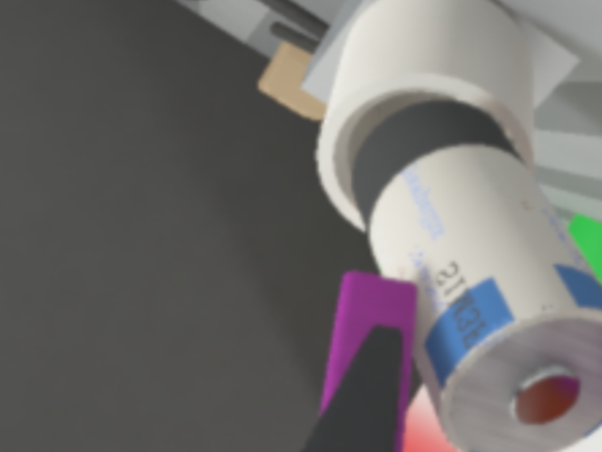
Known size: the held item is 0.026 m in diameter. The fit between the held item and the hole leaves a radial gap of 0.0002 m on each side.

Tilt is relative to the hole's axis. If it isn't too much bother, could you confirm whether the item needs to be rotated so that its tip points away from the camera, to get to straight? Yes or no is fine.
No

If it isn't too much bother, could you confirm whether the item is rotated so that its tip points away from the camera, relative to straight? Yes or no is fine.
Yes

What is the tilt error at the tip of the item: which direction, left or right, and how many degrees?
Left, 19.0°

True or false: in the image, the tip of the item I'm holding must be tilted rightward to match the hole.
True

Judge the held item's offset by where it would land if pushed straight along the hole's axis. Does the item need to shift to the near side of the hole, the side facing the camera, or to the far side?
far

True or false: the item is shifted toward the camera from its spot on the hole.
True
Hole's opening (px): [427, 168]
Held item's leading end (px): [432, 171]
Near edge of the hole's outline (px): [435, 99]
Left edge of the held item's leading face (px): [350, 175]
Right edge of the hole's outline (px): [507, 179]
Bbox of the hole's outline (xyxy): [345, 98, 508, 231]
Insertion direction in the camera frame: [-0.01, -0.69, 0.73]
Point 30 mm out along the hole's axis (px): [411, 295]
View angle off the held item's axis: 36.1 degrees
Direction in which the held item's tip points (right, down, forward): [-0.35, -0.62, 0.70]
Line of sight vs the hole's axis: 36.2 degrees
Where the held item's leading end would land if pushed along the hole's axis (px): [434, 156]
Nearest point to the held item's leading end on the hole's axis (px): [425, 184]
